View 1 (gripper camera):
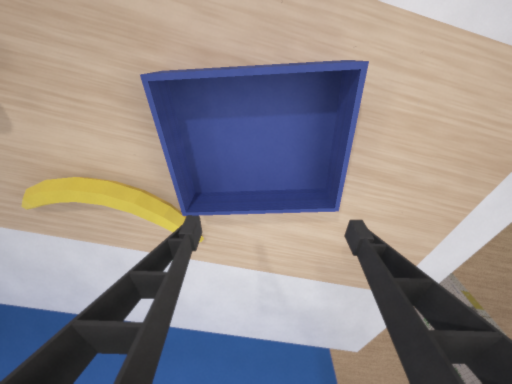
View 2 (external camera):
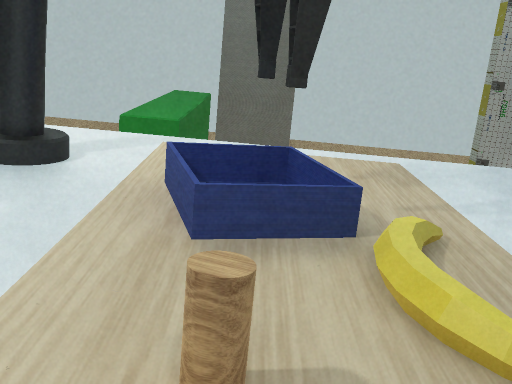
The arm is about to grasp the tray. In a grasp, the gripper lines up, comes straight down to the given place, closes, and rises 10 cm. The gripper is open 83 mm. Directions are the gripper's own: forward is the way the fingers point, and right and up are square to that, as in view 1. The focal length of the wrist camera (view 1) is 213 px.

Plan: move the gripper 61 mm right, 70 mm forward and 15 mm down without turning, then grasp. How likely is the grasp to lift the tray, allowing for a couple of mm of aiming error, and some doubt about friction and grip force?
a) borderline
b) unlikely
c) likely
c

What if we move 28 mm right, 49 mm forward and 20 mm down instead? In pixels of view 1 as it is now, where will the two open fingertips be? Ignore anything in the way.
(251, 203) and (354, 206)

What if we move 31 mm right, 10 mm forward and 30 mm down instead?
(254, 249) and (375, 252)

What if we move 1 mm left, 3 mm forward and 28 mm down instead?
(206, 253) and (332, 256)

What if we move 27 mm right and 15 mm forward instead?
(250, 209) and (382, 213)
